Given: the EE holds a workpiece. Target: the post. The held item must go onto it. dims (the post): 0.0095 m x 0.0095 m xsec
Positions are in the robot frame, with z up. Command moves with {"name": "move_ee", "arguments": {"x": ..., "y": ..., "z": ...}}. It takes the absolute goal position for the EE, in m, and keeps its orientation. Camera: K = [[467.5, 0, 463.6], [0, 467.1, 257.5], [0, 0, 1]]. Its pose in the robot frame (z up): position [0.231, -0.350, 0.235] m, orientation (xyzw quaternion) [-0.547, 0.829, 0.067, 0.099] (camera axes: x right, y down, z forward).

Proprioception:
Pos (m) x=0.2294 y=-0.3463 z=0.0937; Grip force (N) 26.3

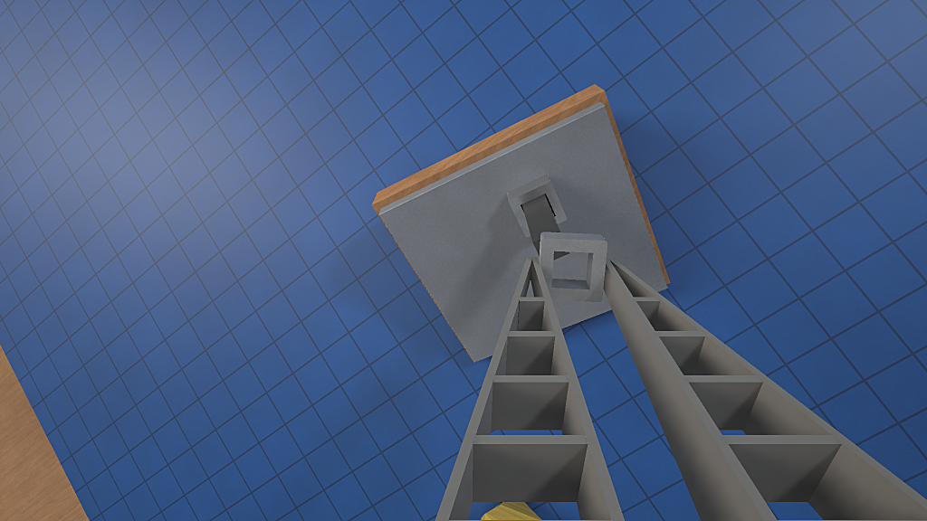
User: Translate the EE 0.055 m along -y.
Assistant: {"name": "move_ee", "arguments": {"x": 0.2294, "y": -0.4013, "z": 0.0937}}
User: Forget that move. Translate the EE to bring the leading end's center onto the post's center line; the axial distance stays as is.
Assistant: {"name": "move_ee", "arguments": {"x": 0.2272, "y": -0.3424, "z": 0.0924}}
